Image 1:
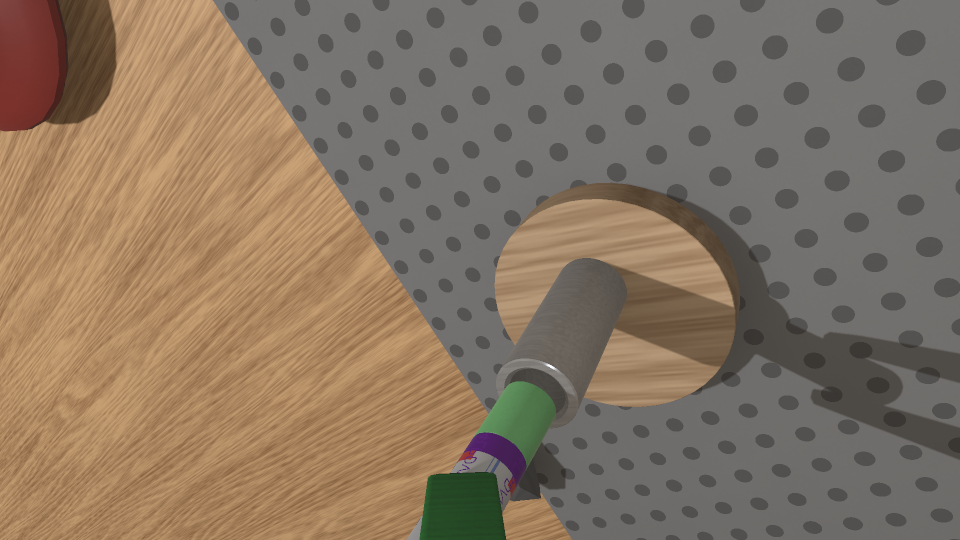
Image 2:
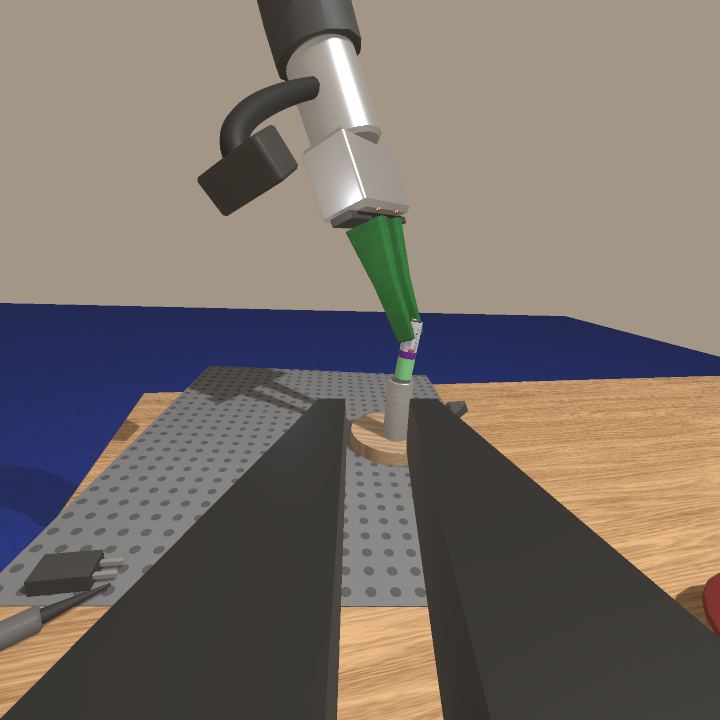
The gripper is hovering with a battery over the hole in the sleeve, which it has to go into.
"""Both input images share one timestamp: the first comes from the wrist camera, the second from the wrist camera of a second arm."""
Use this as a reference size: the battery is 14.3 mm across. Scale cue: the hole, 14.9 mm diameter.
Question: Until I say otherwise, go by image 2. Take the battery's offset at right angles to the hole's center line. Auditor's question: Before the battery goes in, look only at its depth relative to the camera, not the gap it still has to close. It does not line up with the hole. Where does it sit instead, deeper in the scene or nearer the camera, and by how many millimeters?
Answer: Deeper in the scene, 0.9 mm
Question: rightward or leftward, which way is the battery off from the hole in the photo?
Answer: rightward
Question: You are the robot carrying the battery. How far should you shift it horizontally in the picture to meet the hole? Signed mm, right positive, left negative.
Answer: -1.2 mm
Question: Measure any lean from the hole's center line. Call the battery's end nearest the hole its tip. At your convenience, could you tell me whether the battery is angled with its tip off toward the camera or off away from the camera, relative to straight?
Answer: Toward
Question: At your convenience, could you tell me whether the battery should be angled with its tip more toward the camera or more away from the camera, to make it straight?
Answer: Away
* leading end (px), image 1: [530, 402]
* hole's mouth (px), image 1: [535, 395]
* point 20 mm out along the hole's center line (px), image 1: [507, 449]
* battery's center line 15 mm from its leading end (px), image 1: [504, 444]
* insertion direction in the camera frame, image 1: [0.40, -0.48, 0.78]
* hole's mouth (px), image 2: [400, 379]
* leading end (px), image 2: [402, 377]
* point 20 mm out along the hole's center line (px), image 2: [403, 357]
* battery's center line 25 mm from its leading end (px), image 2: [408, 349]
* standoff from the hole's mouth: 1.7 mm
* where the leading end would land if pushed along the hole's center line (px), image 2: [402, 379]
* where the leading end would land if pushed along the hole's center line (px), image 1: [532, 398]
